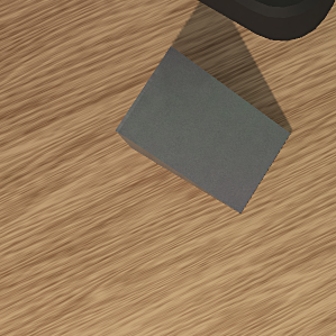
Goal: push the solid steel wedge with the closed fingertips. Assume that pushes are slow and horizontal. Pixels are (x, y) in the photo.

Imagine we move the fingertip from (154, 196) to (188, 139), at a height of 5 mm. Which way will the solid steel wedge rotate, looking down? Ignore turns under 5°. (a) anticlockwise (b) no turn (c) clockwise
b
